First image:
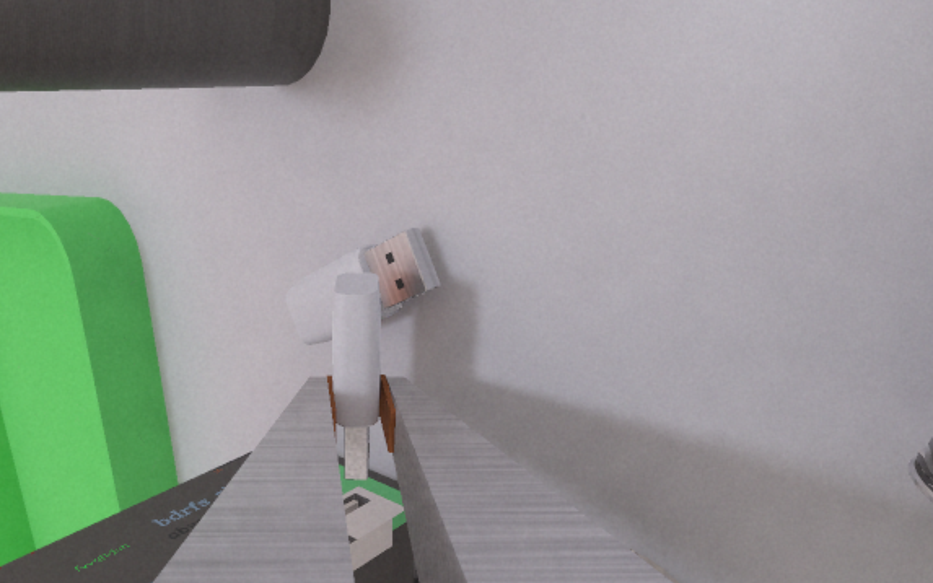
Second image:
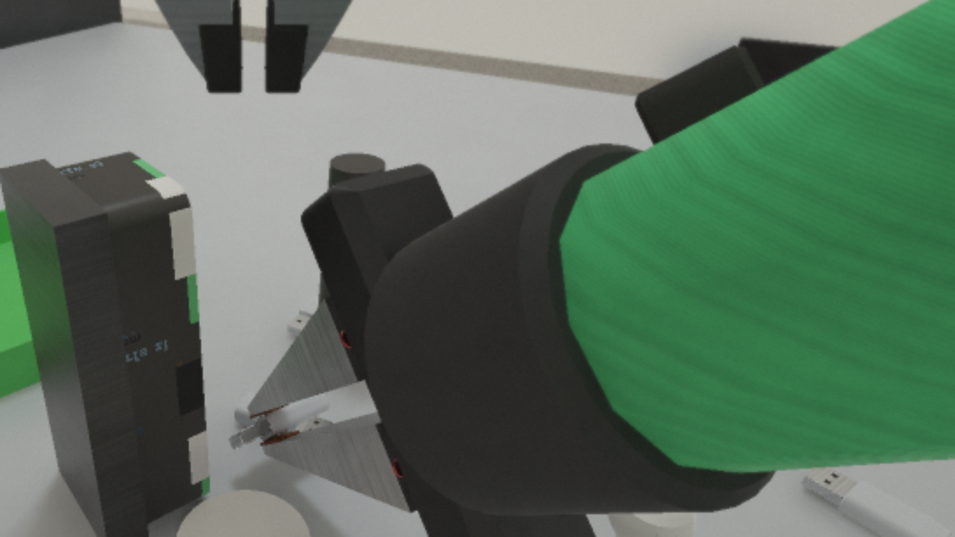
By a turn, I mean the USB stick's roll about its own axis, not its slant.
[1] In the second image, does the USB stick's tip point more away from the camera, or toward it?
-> Toward
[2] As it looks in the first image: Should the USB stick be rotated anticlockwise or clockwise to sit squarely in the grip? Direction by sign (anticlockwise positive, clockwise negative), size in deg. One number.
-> +7
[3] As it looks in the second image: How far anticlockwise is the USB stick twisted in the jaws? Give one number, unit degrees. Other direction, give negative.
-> +7
